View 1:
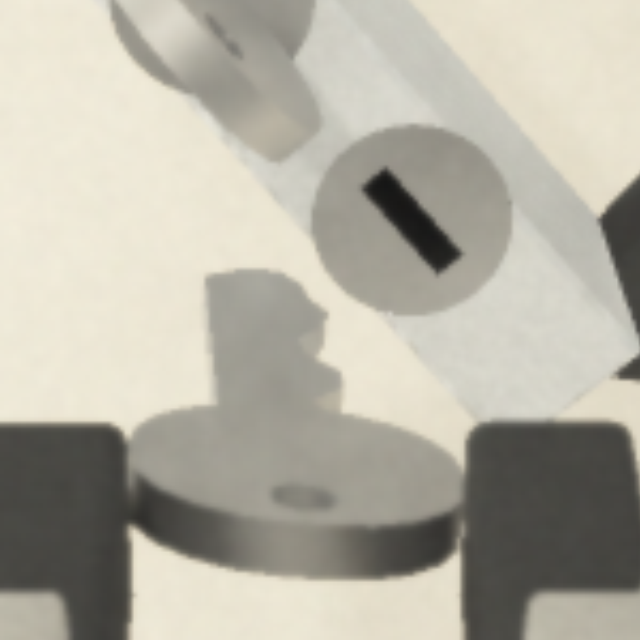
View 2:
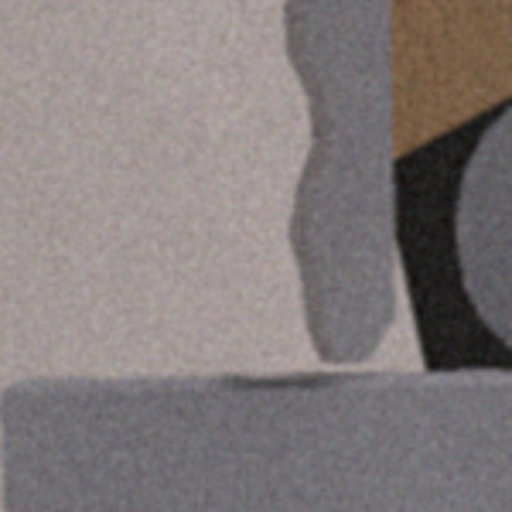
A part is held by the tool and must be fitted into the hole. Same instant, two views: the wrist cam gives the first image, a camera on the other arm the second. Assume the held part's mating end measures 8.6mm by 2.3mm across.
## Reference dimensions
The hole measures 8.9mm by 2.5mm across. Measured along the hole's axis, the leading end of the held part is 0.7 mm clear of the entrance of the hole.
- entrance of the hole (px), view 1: (412, 221)
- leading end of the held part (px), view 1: (260, 284)
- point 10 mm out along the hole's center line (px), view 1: (417, 265)
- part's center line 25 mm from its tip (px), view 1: (278, 393)
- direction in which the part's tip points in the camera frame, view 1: [-0.06, -0.30, 0.95]
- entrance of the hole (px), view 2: (287, 375)
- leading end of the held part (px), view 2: (343, 362)
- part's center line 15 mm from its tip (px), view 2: (339, 159)
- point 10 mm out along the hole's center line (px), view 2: (284, 231)
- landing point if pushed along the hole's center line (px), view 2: (344, 371)
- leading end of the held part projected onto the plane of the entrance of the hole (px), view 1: (260, 281)
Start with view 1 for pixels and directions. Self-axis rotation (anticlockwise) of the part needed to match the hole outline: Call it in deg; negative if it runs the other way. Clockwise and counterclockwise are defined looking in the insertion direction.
-43
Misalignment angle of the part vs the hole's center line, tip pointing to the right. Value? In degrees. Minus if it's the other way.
-3
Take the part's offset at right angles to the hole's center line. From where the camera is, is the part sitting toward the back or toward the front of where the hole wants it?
back
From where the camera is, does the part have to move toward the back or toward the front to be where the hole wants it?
front
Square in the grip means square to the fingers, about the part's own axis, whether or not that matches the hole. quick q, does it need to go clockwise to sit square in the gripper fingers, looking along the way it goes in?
no
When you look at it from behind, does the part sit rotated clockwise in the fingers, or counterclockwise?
clockwise
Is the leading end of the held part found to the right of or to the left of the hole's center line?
left
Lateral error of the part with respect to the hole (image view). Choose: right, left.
Left
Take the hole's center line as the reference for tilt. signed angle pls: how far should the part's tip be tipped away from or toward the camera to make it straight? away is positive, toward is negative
-3°
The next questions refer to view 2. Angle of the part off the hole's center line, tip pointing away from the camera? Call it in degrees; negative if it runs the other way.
4
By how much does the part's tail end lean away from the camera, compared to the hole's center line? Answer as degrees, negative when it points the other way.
-4
